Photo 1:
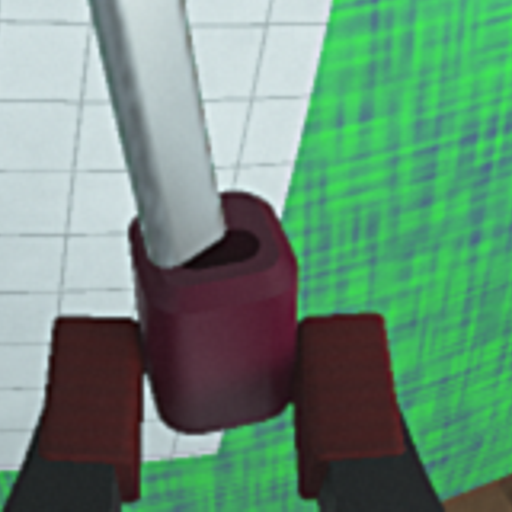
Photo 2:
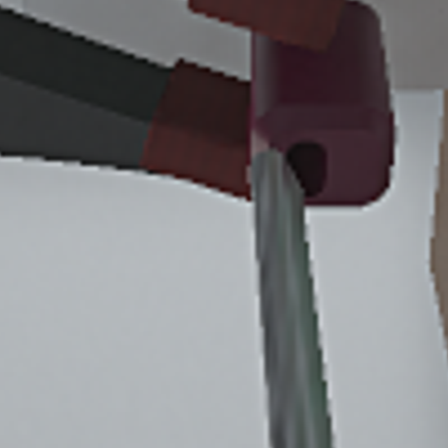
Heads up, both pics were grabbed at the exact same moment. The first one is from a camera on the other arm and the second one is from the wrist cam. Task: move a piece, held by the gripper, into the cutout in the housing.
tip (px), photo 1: (186, 241)
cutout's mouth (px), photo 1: (216, 248)
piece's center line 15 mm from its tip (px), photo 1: (161, 123)
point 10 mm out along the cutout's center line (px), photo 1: (213, 180)
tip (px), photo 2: (275, 178)
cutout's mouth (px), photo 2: (305, 169)
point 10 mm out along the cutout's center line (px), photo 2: (308, 225)
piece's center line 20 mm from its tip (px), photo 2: (286, 288)
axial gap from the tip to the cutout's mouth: 6.0 mm
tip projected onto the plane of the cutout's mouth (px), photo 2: (275, 145)
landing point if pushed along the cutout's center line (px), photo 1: (189, 280)
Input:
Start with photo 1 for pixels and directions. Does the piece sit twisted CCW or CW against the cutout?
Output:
It sits twisted 26° CCW.
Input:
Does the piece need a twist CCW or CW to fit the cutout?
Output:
It needs a 26° twist CW.
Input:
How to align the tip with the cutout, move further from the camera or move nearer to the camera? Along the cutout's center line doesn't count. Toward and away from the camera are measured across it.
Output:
further
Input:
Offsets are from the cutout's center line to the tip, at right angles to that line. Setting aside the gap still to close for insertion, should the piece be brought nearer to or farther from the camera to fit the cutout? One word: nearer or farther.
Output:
farther
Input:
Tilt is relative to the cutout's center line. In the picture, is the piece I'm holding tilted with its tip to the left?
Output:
No
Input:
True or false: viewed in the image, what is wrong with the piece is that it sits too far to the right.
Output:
False
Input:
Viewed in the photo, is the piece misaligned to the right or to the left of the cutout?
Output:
Left
